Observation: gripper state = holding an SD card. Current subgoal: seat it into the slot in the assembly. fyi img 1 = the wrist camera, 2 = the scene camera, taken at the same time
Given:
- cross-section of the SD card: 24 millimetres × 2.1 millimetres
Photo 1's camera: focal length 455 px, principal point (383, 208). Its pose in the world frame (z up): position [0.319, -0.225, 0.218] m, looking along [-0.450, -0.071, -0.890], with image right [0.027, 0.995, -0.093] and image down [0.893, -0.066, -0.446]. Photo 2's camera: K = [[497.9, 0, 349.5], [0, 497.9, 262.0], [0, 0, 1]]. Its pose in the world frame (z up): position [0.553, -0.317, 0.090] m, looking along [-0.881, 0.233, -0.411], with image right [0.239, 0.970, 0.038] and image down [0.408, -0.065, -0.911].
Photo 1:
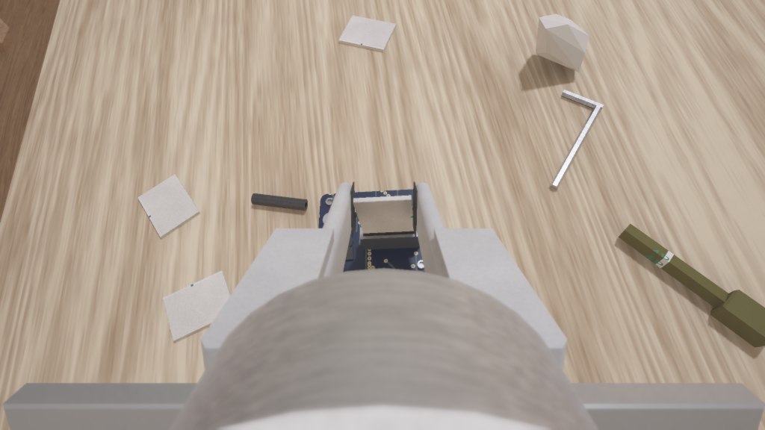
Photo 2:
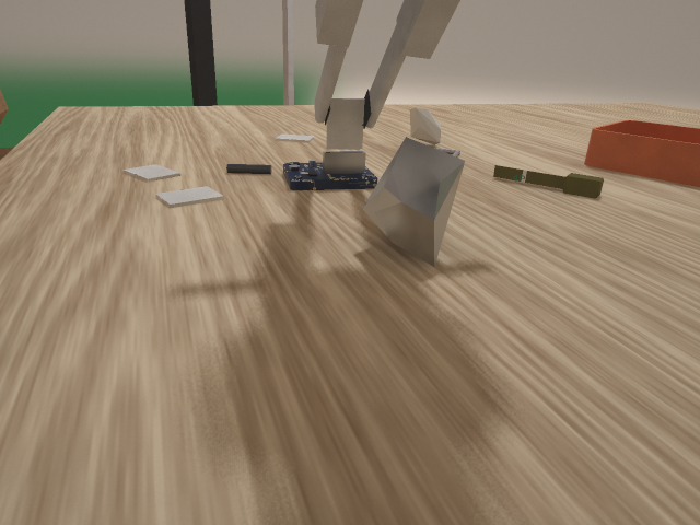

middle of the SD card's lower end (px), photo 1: (388, 230)
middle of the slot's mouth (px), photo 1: (389, 231)
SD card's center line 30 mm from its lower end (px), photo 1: (382, 201)
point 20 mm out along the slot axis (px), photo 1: (385, 213)
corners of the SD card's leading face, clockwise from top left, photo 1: (363, 229), (414, 227), (414, 231), (363, 233)
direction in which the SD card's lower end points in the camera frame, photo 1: [0.10, 0.44, 0.89]
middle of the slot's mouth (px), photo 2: (344, 152)
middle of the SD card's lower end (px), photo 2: (344, 148)
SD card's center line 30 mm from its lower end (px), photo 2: (345, 101)
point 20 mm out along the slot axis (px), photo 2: (345, 121)
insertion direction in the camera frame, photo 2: [-0.04, 0.91, 0.41]
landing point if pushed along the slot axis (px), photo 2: (344, 152)
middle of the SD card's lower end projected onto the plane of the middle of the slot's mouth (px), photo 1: (389, 232)
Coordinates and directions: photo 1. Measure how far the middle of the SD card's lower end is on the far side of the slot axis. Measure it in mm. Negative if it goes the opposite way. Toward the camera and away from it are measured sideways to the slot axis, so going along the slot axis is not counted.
-0.1
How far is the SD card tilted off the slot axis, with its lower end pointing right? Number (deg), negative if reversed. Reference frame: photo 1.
0
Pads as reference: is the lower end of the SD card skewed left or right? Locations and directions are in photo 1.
right
